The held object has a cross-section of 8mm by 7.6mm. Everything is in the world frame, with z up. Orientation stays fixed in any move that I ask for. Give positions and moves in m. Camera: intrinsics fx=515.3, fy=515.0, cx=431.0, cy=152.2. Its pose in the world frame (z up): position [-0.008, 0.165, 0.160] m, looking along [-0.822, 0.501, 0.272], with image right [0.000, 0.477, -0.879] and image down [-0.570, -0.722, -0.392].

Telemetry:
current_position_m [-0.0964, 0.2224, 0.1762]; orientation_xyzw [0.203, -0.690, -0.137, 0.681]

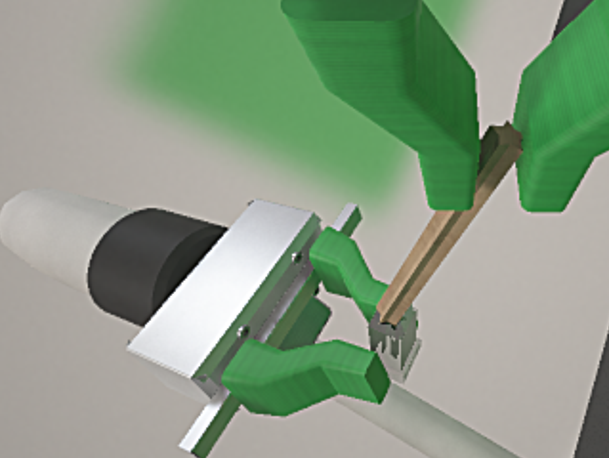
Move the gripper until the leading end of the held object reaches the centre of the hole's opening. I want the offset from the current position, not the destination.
[-0.0128, 0.0027, 0.0010]

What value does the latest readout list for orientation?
[0.203, -0.690, -0.137, 0.681]

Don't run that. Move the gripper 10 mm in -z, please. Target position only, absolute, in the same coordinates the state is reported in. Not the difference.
[-0.0964, 0.2224, 0.1662]
